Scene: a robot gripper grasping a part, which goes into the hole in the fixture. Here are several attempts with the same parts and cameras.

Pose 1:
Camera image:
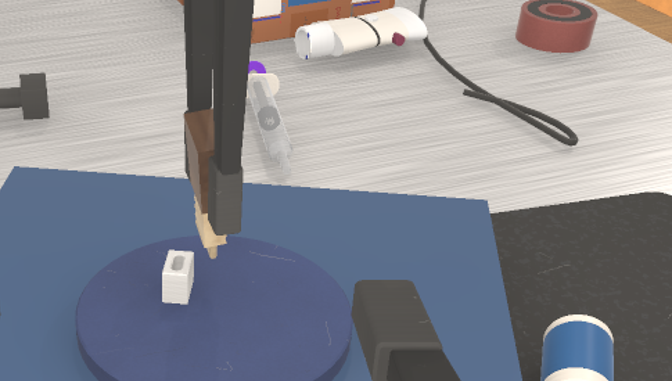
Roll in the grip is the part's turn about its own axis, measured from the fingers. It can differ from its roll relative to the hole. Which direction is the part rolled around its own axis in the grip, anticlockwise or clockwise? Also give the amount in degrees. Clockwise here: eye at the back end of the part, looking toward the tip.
1° clockwise
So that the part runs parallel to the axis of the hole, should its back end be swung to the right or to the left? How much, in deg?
2° right
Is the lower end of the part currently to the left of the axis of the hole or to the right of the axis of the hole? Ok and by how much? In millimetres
10 mm right
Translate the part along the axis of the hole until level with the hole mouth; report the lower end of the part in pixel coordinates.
(211, 253)

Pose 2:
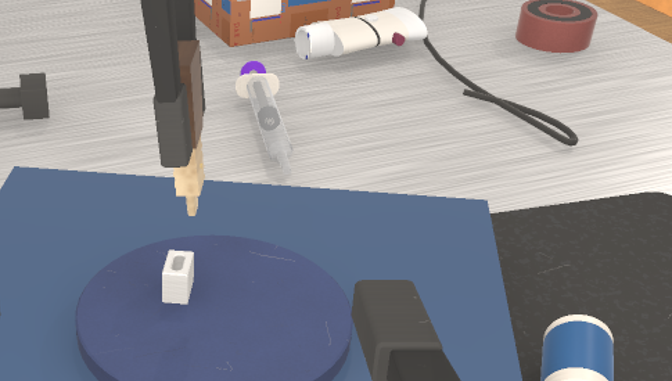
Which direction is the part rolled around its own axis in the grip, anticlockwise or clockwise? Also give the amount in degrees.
0°
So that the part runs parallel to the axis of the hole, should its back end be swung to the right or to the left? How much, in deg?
5° right
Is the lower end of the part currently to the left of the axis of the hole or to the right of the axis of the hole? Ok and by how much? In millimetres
5 mm right
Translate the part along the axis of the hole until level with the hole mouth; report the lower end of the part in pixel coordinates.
(193, 262)

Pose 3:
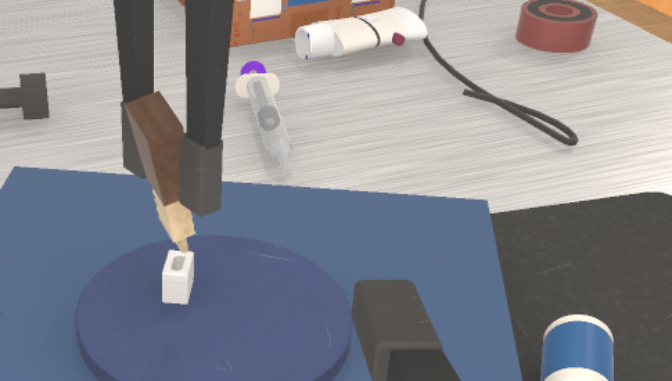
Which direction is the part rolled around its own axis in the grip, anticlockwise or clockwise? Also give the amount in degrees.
17° clockwise
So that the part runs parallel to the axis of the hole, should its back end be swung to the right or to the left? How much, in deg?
8° right
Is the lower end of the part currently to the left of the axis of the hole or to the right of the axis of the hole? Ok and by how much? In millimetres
1 mm right
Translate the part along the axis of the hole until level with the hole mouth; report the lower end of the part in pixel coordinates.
(181, 279)

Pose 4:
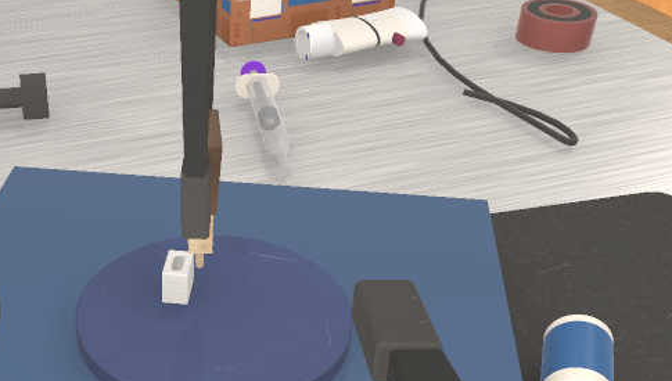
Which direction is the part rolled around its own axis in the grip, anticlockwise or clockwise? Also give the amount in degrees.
7° anticlockwise
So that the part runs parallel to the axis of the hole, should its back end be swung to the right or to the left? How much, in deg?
0°
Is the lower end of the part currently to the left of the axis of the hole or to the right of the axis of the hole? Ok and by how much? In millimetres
7 mm right
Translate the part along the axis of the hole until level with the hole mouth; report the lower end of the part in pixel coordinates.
(199, 269)

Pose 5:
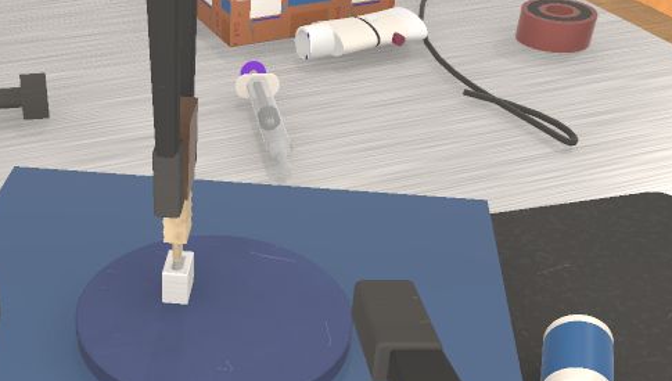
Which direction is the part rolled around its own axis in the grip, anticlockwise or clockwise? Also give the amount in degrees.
0°
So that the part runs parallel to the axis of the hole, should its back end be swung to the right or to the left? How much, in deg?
0°
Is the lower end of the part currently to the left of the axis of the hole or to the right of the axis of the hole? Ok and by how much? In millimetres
0 mm
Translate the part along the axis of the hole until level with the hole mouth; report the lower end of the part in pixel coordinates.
(178, 261)

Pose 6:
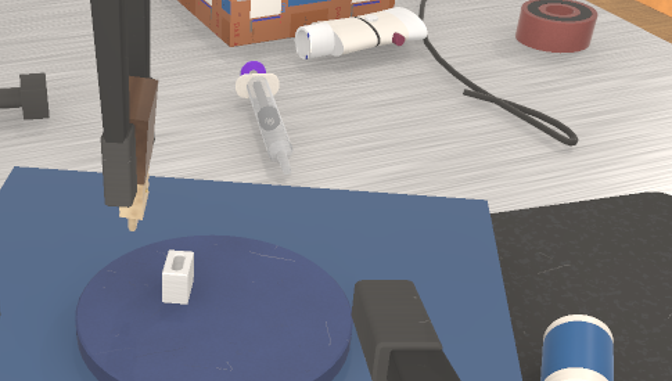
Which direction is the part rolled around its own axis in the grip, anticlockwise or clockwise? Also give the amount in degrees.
1° anticlockwise
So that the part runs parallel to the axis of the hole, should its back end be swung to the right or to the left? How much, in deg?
2° left
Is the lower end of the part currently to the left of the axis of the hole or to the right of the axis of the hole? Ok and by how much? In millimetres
13 mm left
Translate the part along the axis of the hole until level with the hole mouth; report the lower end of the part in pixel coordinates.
(135, 257)

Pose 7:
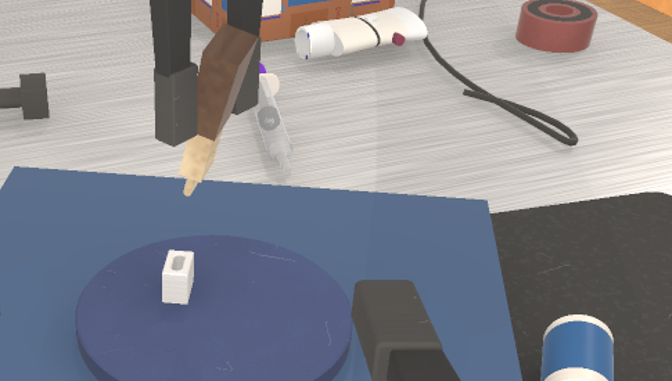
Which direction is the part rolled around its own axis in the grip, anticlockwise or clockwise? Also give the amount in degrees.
23° anticlockwise
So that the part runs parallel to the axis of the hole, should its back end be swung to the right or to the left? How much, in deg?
12° left
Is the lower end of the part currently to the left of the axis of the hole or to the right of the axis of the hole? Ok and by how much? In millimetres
4 mm right
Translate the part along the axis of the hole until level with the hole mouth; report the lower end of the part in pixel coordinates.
(189, 263)

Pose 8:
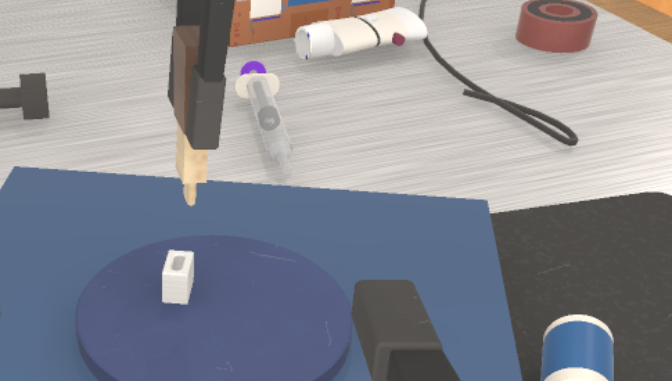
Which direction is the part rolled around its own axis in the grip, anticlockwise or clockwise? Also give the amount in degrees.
0°
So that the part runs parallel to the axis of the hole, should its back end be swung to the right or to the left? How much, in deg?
2° left
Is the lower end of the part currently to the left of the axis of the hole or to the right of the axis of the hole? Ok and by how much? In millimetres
4 mm right
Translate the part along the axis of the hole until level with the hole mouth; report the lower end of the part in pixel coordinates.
(189, 263)
